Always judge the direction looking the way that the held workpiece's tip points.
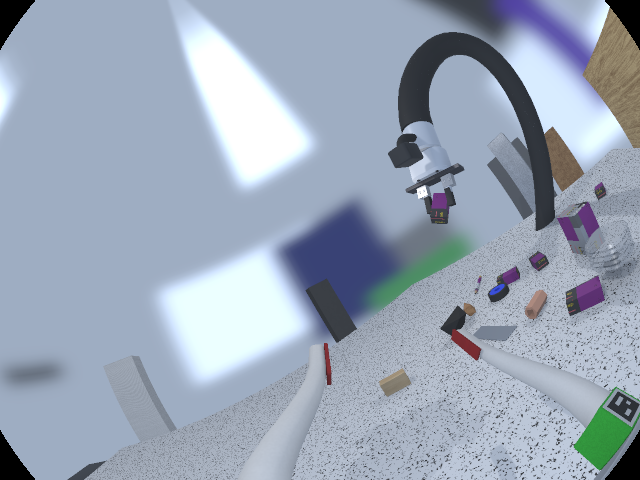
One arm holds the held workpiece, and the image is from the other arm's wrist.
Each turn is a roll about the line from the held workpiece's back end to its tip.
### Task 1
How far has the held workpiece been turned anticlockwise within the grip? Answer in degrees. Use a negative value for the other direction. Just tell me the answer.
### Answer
26
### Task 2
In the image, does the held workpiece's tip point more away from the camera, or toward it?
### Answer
toward
